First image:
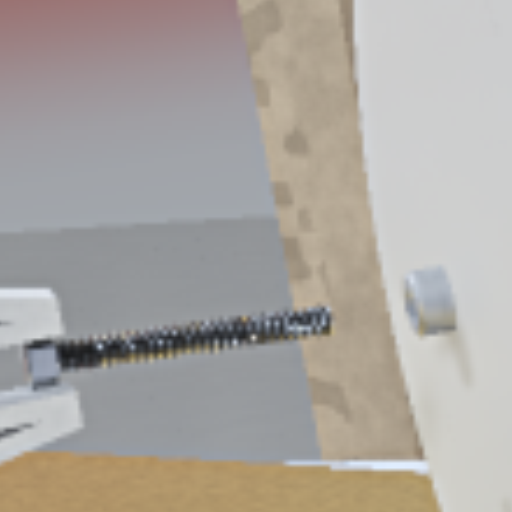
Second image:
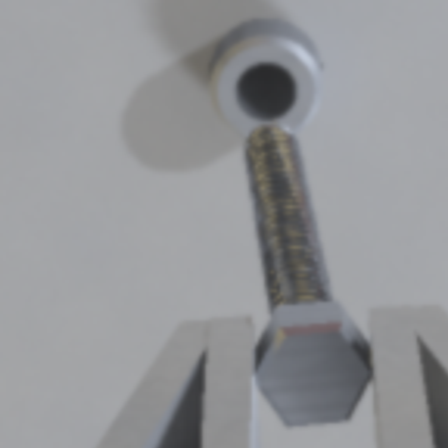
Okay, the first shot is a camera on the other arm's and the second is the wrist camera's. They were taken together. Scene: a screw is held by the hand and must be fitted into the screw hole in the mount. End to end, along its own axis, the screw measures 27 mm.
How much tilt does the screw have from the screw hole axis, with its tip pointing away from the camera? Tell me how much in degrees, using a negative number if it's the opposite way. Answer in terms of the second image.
-0.7

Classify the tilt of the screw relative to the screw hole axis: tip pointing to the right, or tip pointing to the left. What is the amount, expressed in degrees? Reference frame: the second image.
left, 3.5 degrees

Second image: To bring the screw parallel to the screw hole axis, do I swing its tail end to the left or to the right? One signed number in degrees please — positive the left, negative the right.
3.5
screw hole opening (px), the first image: [410, 305]
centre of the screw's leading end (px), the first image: [329, 319]
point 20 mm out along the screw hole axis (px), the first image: [194, 347]
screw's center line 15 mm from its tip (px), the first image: [164, 342]
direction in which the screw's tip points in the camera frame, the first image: [0.92, -0.16, 0.36]
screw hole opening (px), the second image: [266, 91]
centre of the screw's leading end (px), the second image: [271, 148]
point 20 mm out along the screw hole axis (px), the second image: [268, 231]
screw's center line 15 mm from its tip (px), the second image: [293, 264]
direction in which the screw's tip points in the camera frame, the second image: [-0.11, -0.23, 0.97]
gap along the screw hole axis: 7.7 mm
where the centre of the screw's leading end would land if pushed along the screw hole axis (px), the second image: [270, 98]
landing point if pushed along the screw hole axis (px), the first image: [411, 303]

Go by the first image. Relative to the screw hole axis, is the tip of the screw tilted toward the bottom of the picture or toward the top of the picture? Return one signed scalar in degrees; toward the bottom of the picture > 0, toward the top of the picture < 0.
3.3

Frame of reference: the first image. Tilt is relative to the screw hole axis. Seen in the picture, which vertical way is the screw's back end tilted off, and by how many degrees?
Up, 3.3°

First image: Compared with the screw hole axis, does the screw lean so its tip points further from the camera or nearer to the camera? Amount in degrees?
further, 1.4 degrees
